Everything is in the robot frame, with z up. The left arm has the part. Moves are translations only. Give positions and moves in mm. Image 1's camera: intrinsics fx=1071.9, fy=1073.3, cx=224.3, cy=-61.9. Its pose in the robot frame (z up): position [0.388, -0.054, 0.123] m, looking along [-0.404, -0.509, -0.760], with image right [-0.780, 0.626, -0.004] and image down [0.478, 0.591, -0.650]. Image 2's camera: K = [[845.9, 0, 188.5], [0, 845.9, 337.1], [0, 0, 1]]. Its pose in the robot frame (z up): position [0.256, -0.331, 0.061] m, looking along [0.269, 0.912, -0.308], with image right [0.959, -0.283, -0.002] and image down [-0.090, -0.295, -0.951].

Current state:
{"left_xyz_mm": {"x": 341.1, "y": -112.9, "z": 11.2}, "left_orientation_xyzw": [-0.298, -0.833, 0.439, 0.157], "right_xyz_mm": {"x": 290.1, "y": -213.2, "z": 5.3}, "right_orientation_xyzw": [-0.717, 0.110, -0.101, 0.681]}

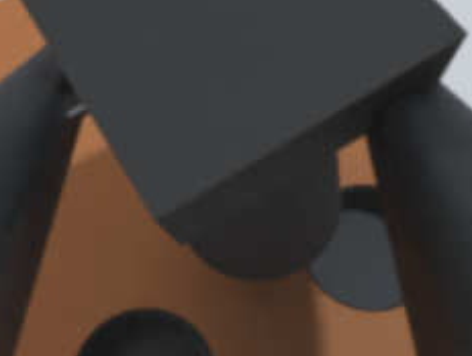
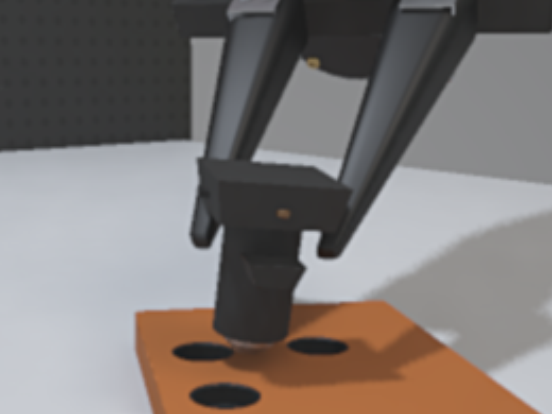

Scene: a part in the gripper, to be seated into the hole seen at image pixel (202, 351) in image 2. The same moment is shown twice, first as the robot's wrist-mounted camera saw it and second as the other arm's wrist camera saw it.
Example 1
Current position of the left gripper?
{"x": 341.1, "y": -112.9, "z": 11.2}
